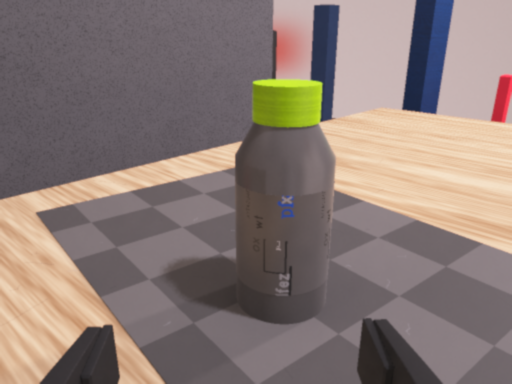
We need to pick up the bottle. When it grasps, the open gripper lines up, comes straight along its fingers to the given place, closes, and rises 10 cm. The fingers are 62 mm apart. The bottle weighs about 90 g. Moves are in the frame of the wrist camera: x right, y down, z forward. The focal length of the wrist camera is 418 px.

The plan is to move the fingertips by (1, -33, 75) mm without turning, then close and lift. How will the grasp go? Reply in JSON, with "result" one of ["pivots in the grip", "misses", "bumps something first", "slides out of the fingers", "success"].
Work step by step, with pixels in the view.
Open fingertips: (177, 209) and (319, 207)
Their height above the table: 49 mm
Way in: a finger hits the bottle at (326, 198).
Answer: {"result": "bumps something first"}
